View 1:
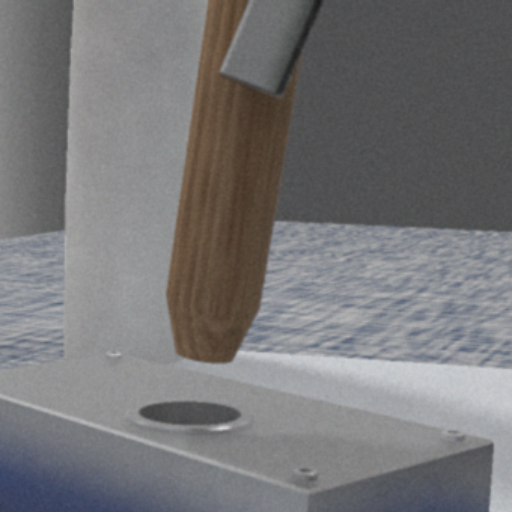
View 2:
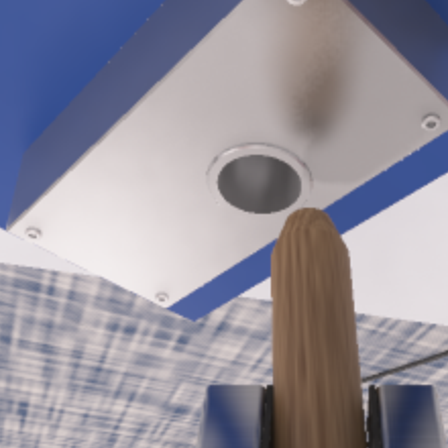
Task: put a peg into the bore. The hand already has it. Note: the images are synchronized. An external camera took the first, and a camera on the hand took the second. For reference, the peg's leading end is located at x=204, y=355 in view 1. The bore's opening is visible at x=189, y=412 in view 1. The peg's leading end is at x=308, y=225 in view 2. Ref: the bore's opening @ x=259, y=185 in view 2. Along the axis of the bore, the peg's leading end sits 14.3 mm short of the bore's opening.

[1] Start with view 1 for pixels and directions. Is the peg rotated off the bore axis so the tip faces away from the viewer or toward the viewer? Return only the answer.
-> away
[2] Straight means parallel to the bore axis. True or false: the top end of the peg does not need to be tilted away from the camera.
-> False
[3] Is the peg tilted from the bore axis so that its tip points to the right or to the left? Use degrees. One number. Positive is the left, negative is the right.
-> 7.1
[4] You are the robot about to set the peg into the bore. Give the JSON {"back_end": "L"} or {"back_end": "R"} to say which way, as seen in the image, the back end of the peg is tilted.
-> {"back_end": "R"}
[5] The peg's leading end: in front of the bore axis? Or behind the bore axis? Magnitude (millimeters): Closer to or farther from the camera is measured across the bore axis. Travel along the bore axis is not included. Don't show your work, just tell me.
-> 12 mm in front
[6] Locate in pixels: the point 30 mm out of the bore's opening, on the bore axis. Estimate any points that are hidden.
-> x=193, y=266
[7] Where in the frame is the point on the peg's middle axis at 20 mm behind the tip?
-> x=220, y=253
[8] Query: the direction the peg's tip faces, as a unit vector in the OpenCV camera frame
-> [-0.13, 0.96, 0.24]
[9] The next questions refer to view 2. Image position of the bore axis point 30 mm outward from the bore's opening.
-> x=254, y=286
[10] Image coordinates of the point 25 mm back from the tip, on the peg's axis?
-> x=312, y=306
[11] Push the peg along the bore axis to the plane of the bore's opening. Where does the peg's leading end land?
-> x=308, y=178
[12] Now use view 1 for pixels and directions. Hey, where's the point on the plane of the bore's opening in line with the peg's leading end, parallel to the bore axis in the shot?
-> x=202, y=428
